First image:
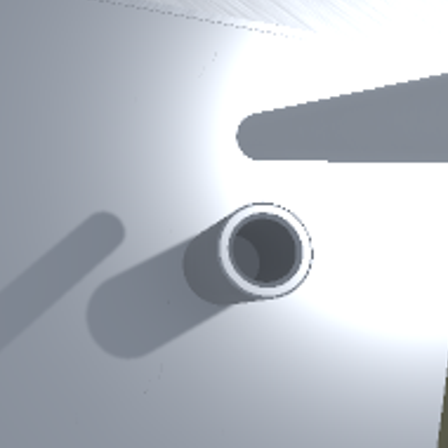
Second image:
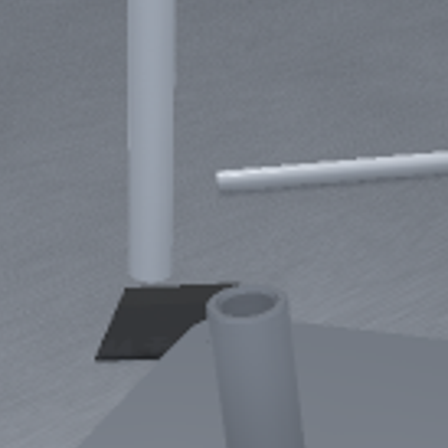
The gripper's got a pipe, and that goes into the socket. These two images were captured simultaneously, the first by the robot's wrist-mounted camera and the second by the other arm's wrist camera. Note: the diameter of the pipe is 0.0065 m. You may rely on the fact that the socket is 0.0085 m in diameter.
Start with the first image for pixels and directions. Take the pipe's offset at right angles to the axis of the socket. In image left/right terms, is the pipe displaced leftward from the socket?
Yes
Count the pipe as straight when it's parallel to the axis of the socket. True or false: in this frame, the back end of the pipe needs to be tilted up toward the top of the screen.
True
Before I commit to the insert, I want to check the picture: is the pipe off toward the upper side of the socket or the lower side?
It's off toward the upper side in the picture.
